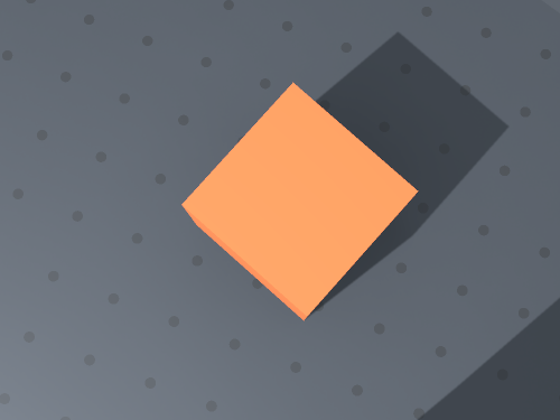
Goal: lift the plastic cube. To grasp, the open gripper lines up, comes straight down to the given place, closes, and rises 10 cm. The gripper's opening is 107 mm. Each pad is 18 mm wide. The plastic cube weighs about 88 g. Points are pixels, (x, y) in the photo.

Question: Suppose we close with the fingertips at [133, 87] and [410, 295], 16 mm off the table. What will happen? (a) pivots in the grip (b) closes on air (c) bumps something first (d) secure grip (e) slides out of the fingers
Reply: d
